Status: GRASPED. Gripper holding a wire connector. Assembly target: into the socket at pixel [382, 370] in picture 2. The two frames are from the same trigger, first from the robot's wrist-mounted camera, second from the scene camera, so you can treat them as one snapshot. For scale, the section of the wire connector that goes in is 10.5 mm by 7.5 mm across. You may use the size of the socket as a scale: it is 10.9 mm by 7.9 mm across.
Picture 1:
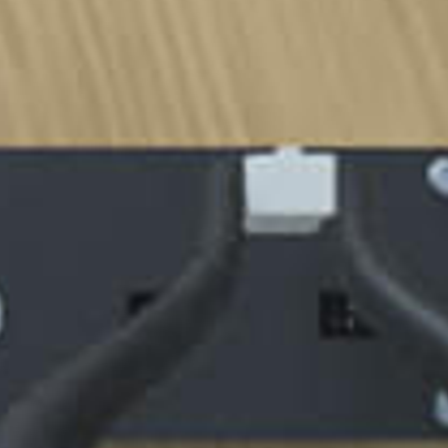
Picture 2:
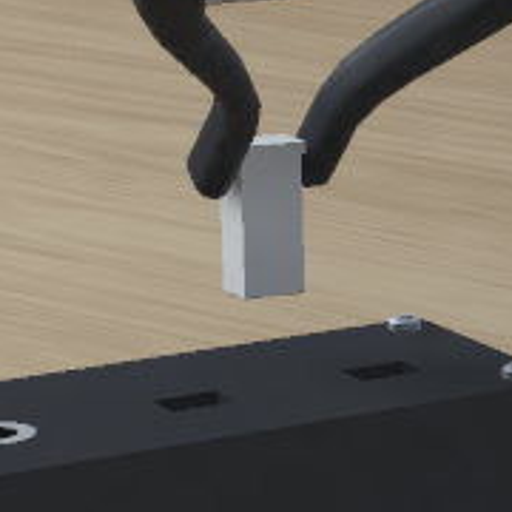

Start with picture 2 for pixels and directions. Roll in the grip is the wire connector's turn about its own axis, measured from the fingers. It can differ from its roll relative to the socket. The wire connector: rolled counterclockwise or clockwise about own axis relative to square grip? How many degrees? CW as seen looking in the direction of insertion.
counterclockwise, 1°
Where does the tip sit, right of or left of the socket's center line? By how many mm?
left, 18 mm
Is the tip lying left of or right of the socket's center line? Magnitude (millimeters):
left, 18 mm
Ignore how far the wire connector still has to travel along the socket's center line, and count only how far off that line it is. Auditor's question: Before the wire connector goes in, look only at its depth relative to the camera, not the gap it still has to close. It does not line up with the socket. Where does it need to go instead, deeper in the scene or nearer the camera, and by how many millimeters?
Nearer the camera, 9 mm
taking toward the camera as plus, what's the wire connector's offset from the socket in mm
-9 mm
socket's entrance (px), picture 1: [351, 314]
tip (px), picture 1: [279, 210]
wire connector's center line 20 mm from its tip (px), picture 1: [288, 189]
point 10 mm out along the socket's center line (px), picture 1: [357, 312]
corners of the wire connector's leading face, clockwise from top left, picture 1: [246, 187], [312, 186], [313, 233], [247, 233]
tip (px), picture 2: [264, 292]
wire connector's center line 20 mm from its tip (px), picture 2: [260, 169]
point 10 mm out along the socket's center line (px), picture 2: [380, 310]
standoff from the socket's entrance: 11 mm
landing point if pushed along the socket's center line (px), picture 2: [267, 360]
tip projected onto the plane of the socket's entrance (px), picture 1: [278, 218]
